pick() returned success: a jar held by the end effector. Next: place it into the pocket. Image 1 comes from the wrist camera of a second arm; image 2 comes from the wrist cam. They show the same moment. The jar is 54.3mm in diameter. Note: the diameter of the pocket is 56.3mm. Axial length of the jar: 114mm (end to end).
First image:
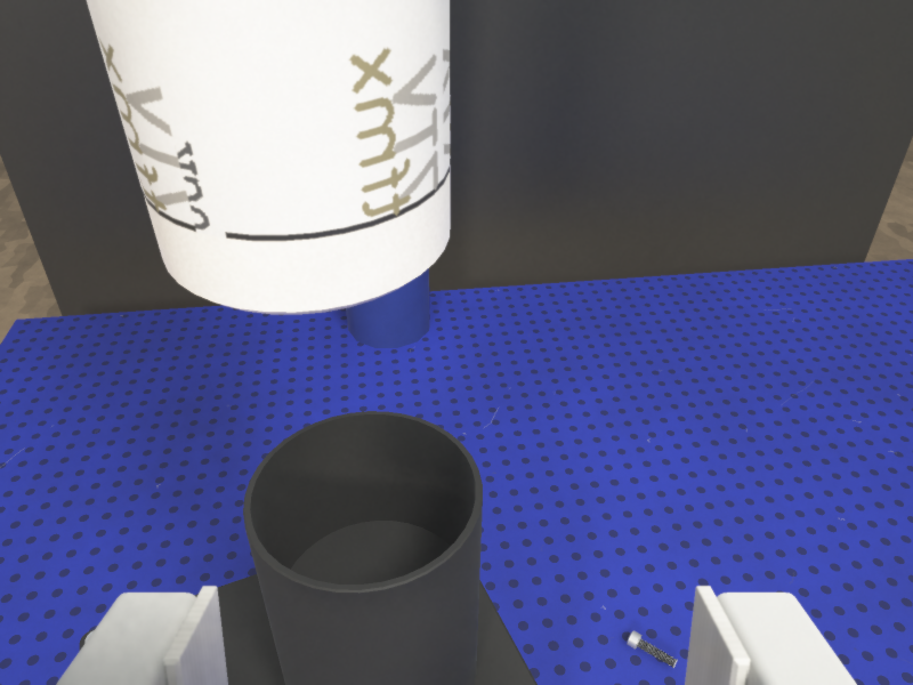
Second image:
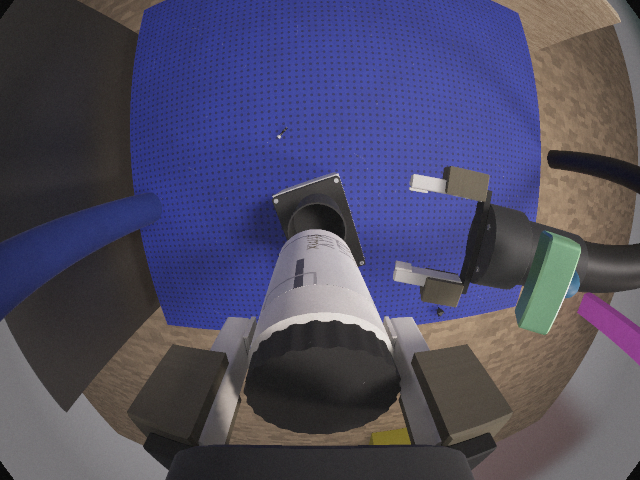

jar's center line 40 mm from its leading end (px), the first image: [280, 20]
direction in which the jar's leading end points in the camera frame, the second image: [-0.04, -0.30, 0.95]
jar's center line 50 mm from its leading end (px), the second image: [317, 301]
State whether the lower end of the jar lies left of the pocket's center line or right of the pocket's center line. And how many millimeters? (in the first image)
left, 5 mm
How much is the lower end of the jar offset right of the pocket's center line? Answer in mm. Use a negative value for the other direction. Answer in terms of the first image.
-5
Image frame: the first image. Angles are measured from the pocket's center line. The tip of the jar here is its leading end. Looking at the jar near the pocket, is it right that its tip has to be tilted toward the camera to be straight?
Yes
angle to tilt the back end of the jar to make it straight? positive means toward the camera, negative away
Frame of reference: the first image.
-2°
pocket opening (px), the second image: [317, 231]
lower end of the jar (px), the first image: [310, 238]
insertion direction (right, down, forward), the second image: [0.00, -0.29, 0.96]
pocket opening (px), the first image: [364, 489]
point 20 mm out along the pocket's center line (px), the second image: [316, 237]
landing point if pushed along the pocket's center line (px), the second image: [316, 237]
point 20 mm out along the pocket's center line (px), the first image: [358, 430]
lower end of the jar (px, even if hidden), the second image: [315, 264]
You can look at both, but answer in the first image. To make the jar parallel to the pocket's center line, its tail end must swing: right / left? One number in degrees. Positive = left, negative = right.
-1
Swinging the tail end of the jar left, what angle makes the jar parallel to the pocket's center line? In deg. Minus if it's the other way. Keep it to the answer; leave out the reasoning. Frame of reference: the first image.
-1
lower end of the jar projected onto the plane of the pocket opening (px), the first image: [343, 489]
